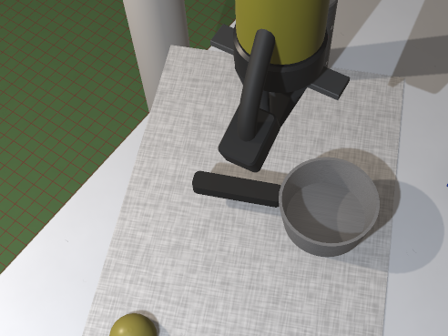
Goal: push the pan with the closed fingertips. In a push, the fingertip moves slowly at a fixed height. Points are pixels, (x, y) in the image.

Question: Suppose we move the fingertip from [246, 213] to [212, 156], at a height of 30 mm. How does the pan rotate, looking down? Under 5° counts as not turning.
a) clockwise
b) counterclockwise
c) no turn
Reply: a
